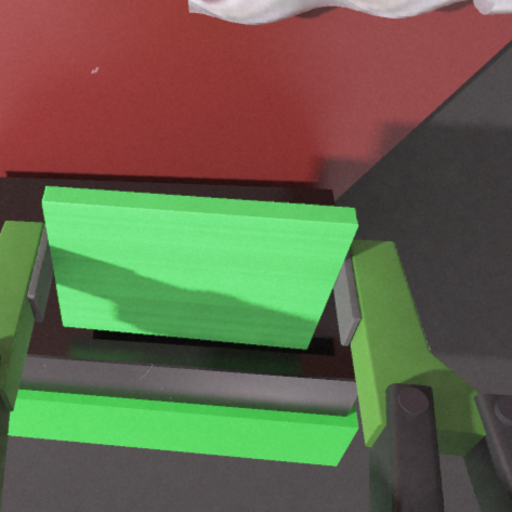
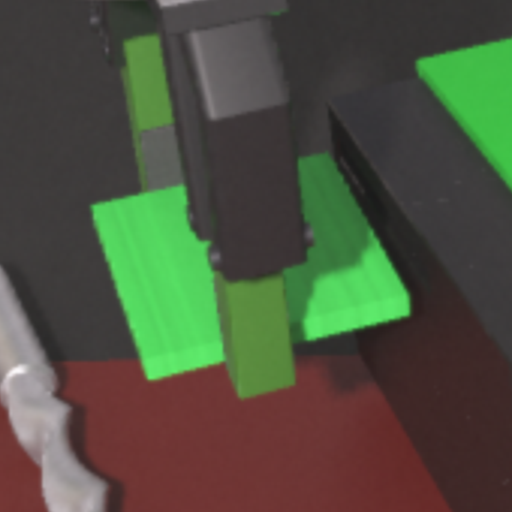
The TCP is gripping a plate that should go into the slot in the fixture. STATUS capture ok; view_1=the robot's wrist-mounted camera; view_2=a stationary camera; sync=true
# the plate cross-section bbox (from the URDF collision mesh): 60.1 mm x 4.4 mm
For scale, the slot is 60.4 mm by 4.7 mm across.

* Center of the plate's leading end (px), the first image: (182, 329)
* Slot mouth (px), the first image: (211, 337)
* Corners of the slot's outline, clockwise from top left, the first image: (96, 321), (333, 337), (335, 354), (94, 337)
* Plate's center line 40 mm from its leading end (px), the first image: (193, 230)
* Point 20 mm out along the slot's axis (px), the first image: (216, 295)
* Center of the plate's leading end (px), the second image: (367, 228)
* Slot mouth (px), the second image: (381, 211)
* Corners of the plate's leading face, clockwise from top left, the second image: (328, 152), (407, 293), (410, 314), (330, 170)
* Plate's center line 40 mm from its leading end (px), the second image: (161, 277)
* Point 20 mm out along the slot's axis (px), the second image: (282, 235)
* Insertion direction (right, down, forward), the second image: [0.91, -0.20, 0.35]
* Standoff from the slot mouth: 5.0 mm
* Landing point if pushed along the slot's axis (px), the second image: (391, 222)
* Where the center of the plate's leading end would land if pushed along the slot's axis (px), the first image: (182, 339)
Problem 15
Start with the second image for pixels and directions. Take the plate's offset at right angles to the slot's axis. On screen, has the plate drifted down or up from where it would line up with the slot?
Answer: Down
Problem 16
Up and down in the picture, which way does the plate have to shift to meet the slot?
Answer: Up
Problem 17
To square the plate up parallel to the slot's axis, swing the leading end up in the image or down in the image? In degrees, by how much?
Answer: Up, 1 degree
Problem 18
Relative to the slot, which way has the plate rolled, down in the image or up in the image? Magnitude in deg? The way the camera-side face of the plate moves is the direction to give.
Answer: Down, 1 degree
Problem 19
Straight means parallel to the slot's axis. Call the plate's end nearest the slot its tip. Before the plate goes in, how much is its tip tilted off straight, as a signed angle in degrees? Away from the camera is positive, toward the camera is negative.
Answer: -2°
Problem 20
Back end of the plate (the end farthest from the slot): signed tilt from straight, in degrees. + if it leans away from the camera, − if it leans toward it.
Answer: 2°
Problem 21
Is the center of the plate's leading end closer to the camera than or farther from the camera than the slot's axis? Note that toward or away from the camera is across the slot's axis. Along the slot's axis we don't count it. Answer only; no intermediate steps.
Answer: Closer
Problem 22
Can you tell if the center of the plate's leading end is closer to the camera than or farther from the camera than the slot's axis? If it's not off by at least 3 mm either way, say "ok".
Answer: Closer
